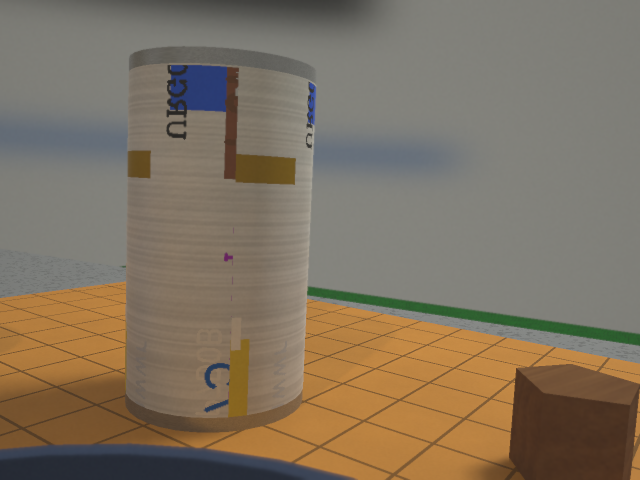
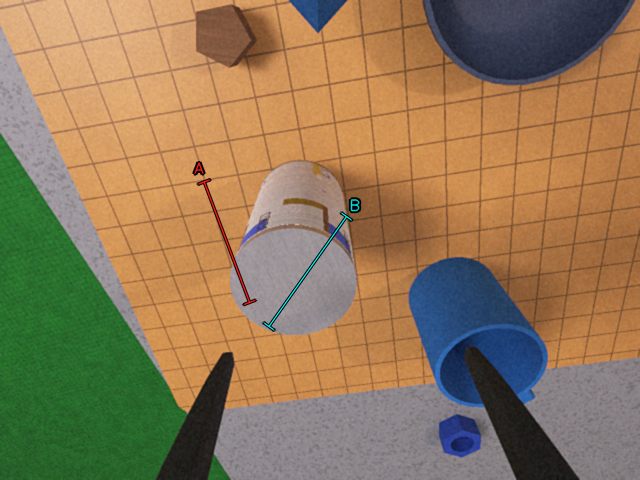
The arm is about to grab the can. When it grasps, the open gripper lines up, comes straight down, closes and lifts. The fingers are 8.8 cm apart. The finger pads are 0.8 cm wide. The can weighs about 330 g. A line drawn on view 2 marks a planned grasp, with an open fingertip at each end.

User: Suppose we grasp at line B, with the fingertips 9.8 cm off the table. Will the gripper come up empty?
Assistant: No.
